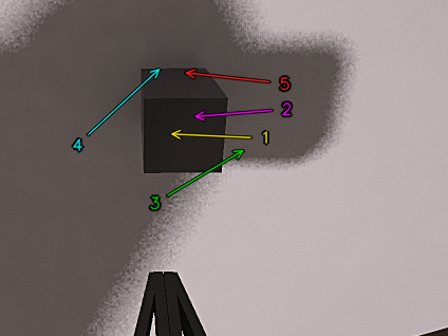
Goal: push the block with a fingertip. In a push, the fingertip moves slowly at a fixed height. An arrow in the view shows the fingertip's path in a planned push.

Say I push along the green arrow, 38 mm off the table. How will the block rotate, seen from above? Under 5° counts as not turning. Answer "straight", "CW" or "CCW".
CCW
